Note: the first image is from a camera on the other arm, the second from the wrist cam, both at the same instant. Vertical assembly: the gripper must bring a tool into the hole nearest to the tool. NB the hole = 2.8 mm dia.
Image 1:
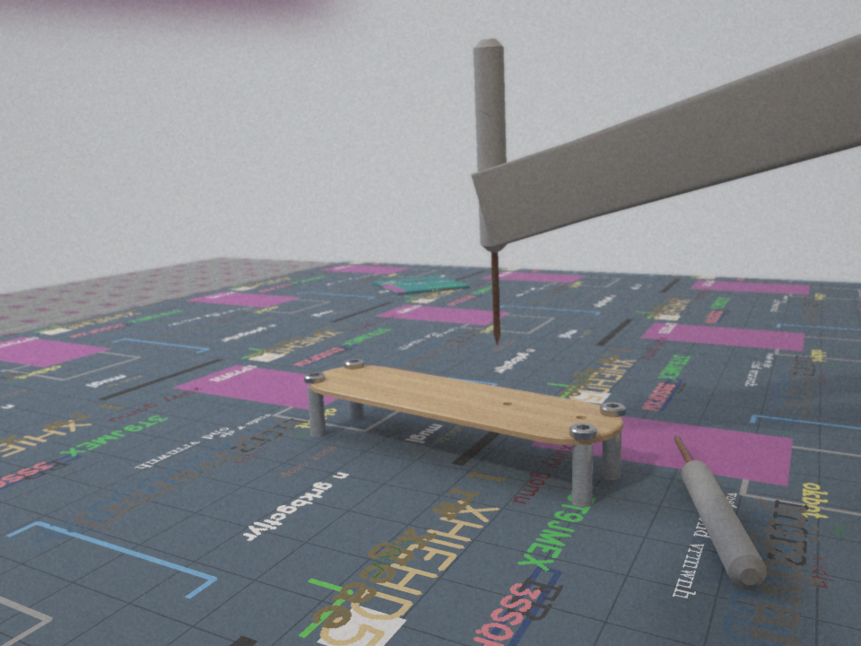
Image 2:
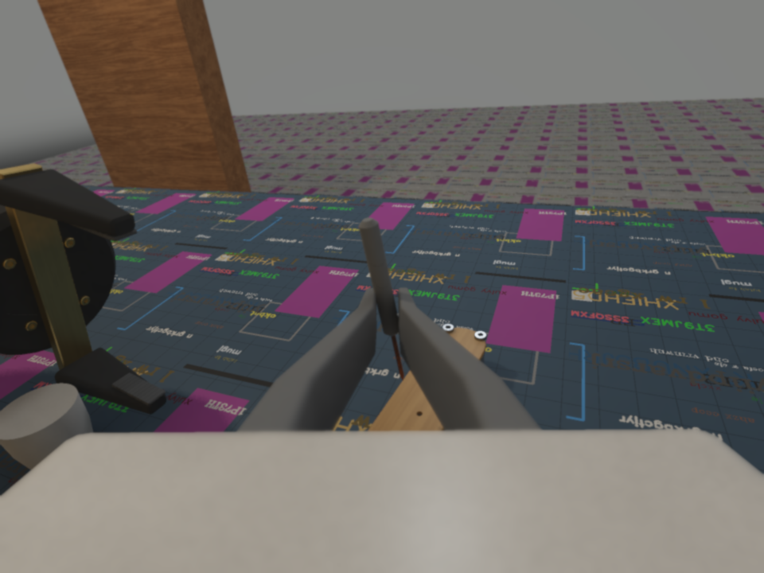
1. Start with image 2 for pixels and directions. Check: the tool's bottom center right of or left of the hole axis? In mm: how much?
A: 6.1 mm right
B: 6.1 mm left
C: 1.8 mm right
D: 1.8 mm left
B
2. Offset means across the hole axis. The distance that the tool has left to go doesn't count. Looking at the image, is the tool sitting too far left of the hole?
Yes
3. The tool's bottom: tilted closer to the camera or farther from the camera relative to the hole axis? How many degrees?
1° closer
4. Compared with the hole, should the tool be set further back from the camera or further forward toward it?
Further forward
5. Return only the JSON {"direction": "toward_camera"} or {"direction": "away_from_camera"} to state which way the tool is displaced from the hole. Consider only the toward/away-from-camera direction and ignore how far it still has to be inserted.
{"direction": "away_from_camera"}
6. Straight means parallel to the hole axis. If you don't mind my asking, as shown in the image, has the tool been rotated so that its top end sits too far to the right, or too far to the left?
Its top end sits 6° too far to the left.
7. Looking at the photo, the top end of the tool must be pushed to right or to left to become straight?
right
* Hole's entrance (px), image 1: [507, 403]
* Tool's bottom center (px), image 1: [497, 345]
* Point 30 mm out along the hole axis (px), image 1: [507, 298]
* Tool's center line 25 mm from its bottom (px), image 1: [494, 253]
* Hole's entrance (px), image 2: [419, 413]
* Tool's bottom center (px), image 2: [403, 380]
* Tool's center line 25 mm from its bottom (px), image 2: [393, 335]
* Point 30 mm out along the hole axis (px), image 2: [415, 363]
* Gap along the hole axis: 18.5 mm
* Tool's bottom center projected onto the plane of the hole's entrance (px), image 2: [405, 410]
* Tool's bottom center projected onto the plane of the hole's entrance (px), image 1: [497, 410]
